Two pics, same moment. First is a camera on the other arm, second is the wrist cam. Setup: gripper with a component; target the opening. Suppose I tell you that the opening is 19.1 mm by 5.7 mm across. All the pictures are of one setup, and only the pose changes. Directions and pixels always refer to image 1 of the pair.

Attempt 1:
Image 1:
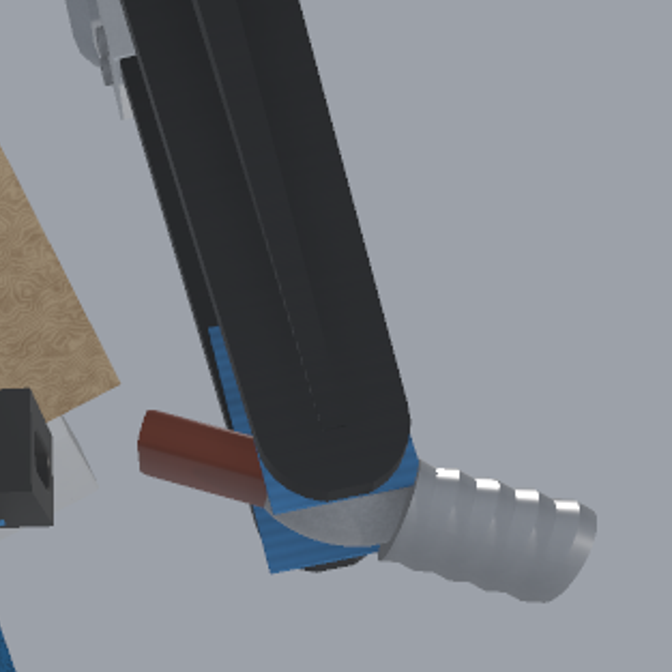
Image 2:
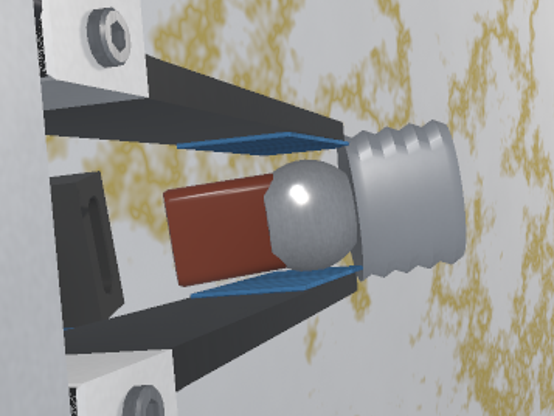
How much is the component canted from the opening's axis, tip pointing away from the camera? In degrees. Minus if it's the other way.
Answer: 4.6
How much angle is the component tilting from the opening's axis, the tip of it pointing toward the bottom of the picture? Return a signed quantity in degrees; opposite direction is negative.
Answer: -17.7
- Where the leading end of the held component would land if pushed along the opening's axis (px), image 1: (42, 446)
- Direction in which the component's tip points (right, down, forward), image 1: [-0.95, -0.27, 0.18]

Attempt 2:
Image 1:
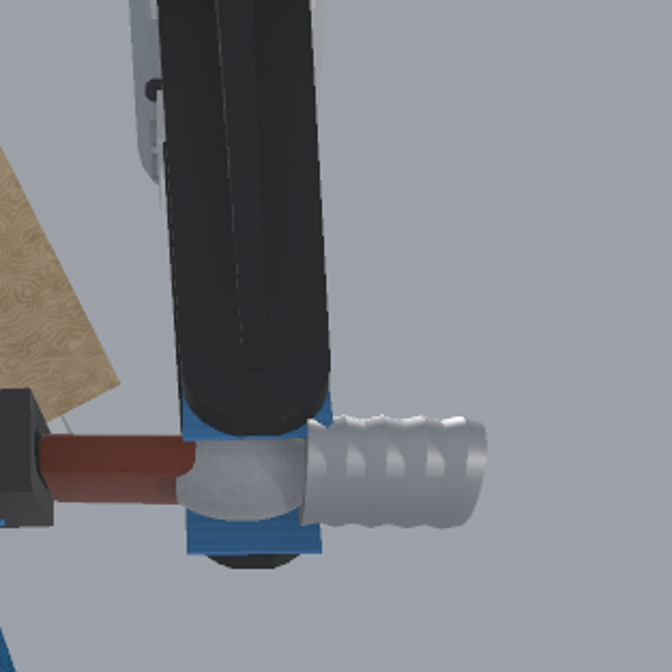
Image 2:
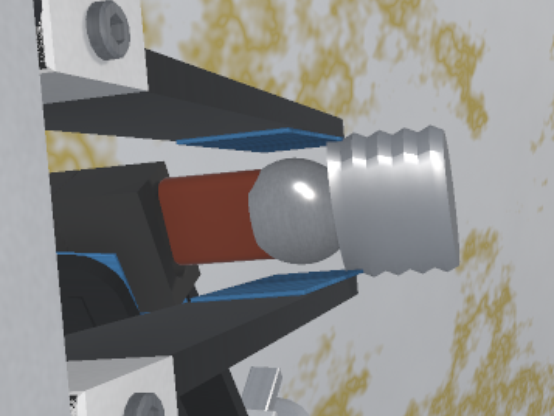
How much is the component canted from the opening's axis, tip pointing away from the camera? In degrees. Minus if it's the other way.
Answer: 2.6
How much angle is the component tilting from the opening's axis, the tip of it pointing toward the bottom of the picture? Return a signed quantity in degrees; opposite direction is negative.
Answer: -3.1
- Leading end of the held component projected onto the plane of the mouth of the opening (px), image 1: (45, 469)
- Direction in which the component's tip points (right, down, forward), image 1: [-0.99, -0.01, 0.16]

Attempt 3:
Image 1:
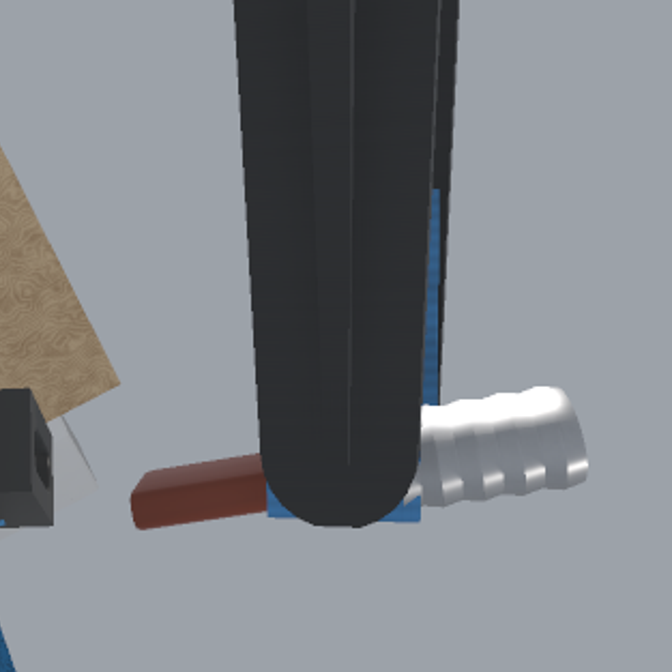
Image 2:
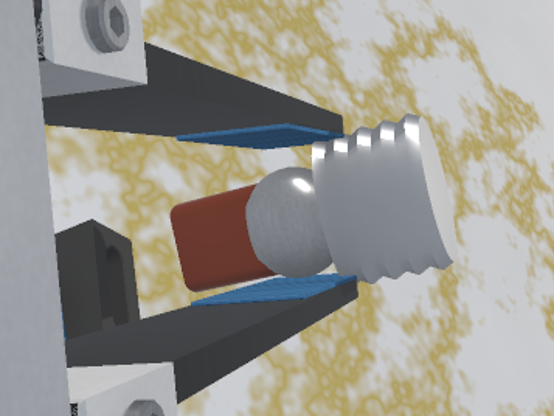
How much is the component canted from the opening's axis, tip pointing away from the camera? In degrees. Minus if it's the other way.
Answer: 9.0
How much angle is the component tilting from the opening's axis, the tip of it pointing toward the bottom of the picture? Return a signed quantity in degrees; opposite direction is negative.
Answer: 6.7
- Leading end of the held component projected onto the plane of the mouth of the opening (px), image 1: (48, 503)
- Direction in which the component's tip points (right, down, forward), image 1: [-0.95, 0.16, 0.26]

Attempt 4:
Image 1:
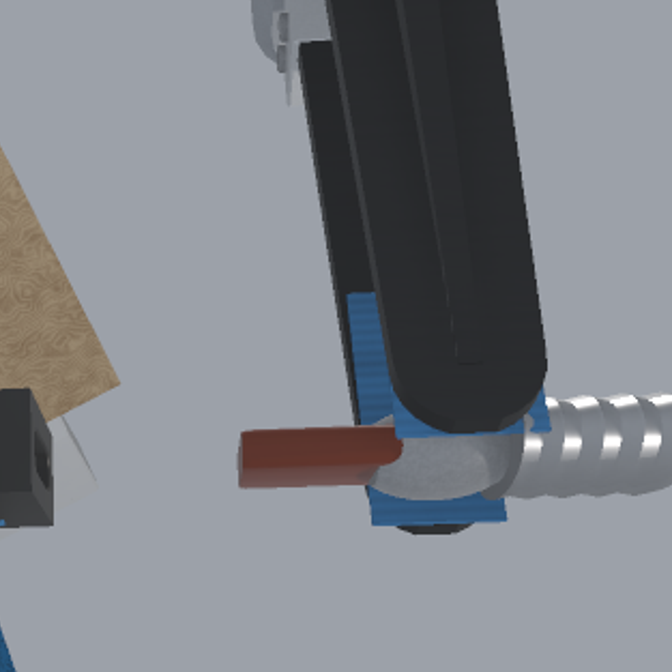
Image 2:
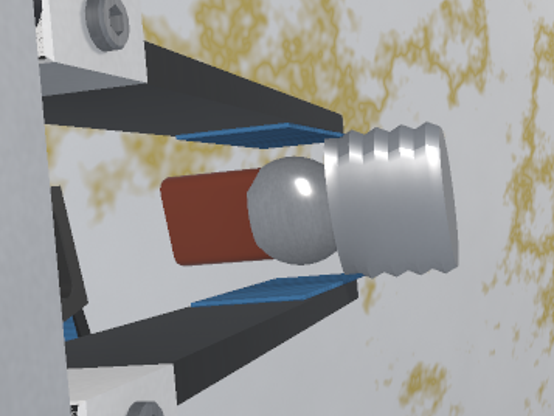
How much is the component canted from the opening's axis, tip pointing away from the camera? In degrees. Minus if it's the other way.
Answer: -0.2
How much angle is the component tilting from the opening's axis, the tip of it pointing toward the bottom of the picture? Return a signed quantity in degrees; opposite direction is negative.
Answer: -0.1
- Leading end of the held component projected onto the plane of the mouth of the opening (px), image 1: (47, 468)
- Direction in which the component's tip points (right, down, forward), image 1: [-0.99, 0.04, 0.11]

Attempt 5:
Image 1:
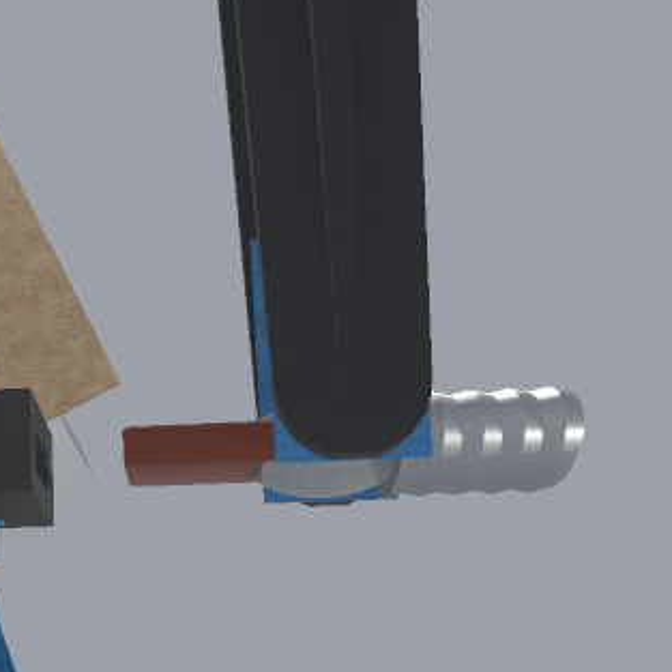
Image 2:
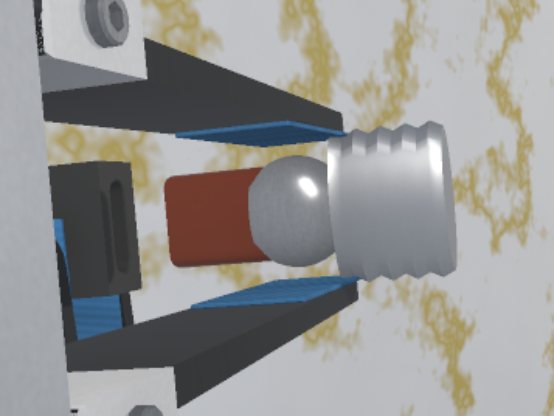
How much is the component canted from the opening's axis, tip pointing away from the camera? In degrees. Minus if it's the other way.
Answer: 0.0
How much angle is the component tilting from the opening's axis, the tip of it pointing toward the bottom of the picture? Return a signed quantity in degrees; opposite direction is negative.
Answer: 0.0
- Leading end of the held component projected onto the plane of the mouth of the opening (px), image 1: (42, 461)
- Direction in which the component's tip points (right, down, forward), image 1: [-0.99, 0.04, 0.11]

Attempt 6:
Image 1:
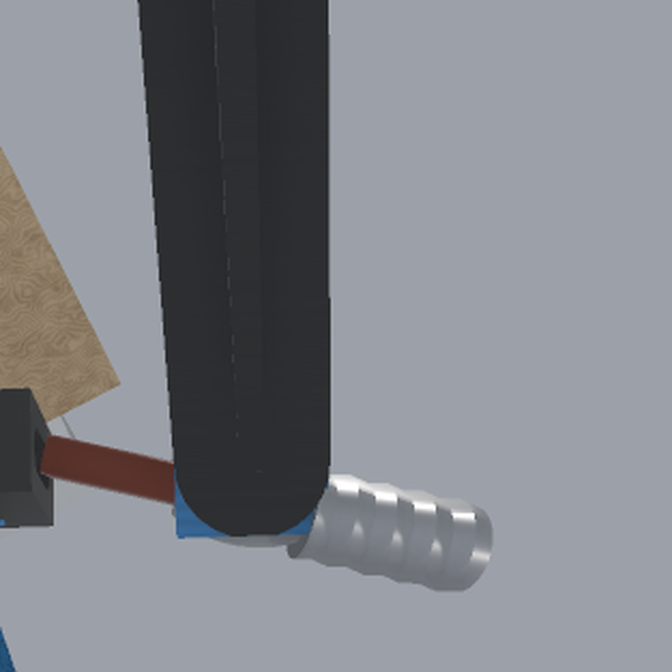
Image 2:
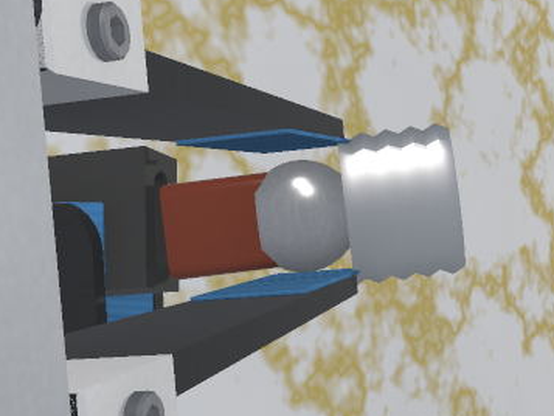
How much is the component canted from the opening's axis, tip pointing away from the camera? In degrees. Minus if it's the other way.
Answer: -1.2
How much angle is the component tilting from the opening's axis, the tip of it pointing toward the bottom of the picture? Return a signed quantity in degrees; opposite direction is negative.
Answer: -14.9
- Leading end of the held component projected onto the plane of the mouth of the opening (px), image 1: (40, 456)
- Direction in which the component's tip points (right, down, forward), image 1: [-0.97, -0.22, 0.09]
